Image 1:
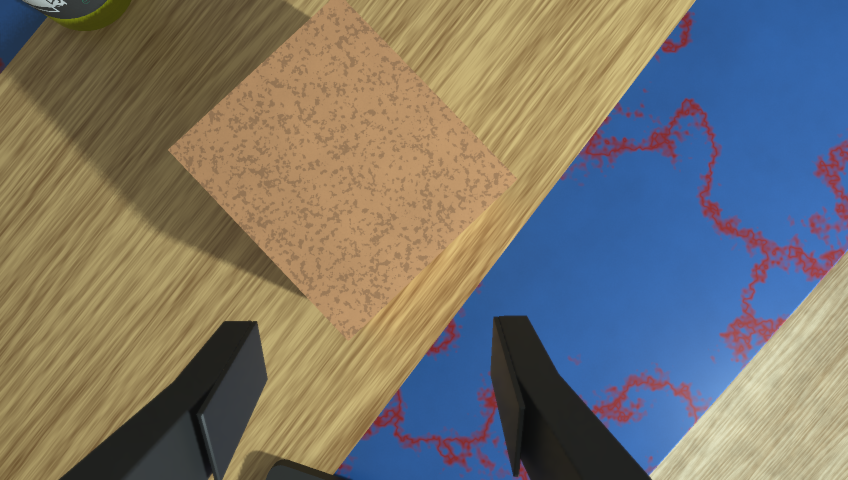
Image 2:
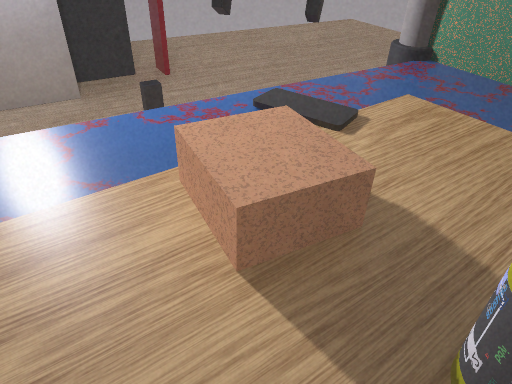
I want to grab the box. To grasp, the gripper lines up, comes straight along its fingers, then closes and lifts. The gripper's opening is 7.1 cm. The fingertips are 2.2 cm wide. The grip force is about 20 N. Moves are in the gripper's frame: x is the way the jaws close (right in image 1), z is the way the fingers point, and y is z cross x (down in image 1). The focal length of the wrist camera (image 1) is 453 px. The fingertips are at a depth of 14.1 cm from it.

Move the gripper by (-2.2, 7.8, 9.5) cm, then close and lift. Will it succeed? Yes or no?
No

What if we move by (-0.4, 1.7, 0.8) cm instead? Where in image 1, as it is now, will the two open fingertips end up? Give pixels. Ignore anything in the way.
(265, 379) and (473, 374)

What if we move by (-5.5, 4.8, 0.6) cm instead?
(137, 452) and (333, 448)

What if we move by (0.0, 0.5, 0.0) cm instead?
(265, 364) and (490, 360)
